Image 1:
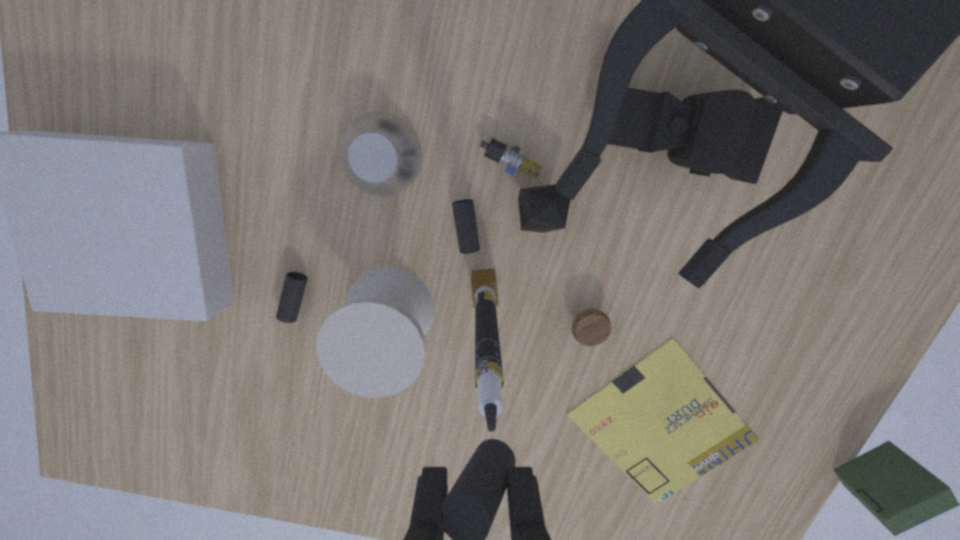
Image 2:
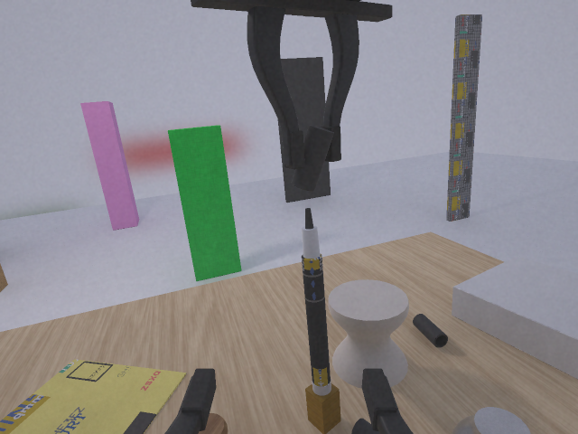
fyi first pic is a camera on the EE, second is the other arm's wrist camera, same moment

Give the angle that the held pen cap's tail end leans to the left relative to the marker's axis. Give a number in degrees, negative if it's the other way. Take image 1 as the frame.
15.6
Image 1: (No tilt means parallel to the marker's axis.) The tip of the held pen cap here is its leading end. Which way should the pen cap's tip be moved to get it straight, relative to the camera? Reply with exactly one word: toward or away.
toward
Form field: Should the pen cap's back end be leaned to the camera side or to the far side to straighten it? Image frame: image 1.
The back end should be leaned 15.9° to the far side.
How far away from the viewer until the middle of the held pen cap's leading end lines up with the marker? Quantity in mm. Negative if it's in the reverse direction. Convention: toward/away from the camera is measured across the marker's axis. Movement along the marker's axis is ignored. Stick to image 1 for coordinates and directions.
-1.8
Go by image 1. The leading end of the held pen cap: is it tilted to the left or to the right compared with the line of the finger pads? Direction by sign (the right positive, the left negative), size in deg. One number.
16.4
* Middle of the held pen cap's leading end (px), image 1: [495, 458]
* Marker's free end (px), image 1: [491, 428]
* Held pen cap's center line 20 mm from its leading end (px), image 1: [476, 494]
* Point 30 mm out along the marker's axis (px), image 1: [495, 502]
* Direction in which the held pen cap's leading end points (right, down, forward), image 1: [0.28, -0.07, 0.96]
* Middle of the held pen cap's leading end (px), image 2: [302, 186]
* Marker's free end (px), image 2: [307, 208]
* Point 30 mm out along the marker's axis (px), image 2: [303, 151]
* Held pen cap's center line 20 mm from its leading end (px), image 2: [314, 149]
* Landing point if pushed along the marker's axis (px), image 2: [304, 208]
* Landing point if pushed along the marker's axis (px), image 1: [493, 432]
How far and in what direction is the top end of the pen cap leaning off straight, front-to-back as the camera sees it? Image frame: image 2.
2.5° toward the camera
